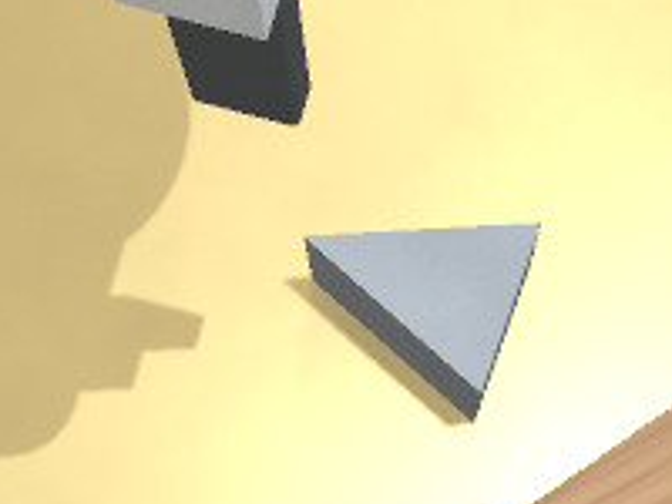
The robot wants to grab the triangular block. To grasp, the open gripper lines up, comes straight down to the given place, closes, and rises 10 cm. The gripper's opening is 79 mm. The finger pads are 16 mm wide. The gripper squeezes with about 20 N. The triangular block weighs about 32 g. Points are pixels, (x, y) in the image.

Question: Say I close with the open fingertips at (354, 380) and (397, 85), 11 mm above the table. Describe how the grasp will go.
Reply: It's held firmly, and lifts cleanly.
